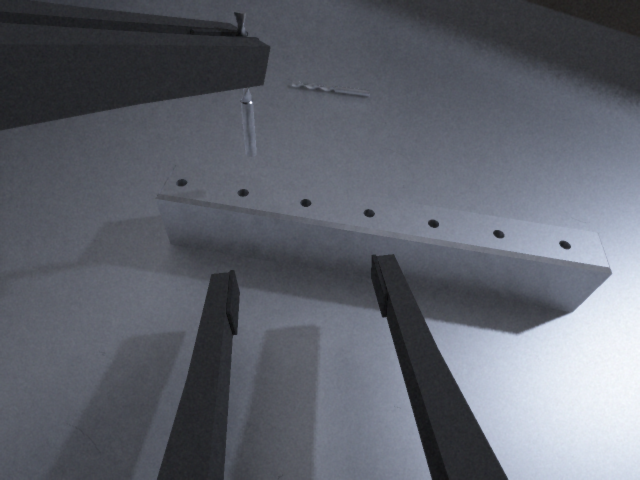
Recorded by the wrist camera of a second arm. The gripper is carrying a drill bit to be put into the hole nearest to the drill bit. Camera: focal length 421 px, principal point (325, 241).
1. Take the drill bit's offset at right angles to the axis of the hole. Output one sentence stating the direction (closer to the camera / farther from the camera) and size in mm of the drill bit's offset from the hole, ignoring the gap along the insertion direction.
The drill bit is 3.7 mm farther from the camera.
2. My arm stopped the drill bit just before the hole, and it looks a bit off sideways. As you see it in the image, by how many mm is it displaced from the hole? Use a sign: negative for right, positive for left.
-4.9 mm
